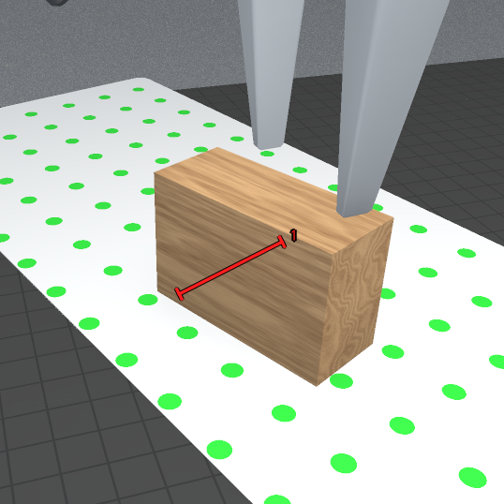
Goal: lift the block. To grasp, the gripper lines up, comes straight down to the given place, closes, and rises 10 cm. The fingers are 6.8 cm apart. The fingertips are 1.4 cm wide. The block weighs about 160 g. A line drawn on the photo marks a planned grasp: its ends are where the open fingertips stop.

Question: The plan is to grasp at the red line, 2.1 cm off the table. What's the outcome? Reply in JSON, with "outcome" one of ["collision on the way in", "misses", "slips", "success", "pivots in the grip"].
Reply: {"outcome": "success"}
